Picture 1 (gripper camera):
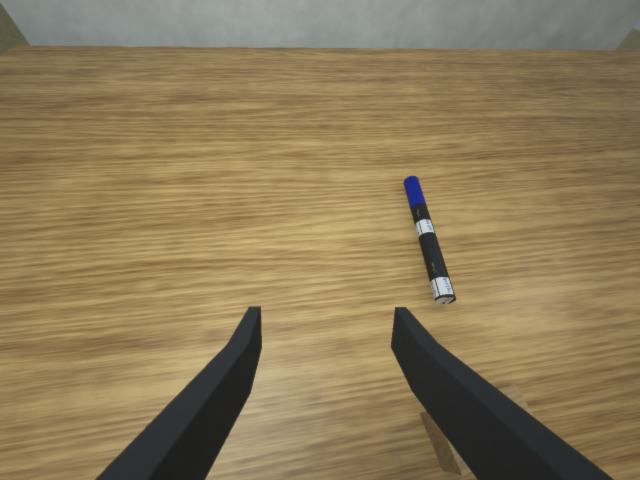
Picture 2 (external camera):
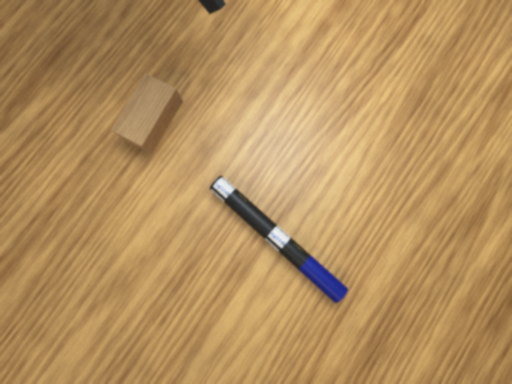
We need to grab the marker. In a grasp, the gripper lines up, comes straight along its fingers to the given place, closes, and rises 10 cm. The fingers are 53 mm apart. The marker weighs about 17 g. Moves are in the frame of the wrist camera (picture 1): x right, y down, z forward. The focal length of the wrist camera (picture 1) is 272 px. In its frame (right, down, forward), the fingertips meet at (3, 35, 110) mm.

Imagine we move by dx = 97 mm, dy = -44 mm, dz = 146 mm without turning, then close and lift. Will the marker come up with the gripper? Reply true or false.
true

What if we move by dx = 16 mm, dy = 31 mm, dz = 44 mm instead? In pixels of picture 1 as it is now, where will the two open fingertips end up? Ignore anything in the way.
(306, 356) and (399, 356)

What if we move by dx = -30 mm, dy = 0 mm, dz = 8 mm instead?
(195, 321) and (319, 321)

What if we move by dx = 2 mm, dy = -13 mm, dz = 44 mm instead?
(281, 279) and (375, 280)

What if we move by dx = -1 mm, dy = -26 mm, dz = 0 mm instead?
(258, 261) and (390, 263)
